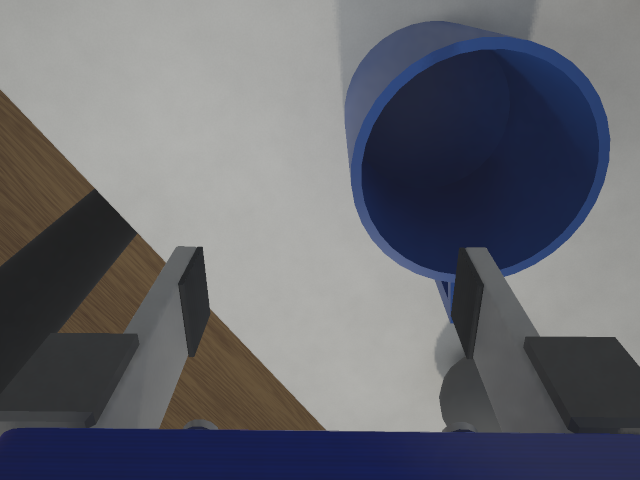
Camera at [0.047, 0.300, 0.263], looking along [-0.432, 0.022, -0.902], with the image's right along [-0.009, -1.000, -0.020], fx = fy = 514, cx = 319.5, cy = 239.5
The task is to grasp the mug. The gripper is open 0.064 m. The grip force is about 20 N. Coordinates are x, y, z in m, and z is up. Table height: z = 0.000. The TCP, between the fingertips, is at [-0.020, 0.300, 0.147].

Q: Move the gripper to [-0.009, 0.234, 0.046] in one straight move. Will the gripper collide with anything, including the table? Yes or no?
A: Yes

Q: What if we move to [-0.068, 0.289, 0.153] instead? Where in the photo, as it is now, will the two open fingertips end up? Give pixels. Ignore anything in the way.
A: [257, 436] and [480, 439]

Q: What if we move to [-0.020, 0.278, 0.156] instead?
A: [291, 299] and [556, 300]
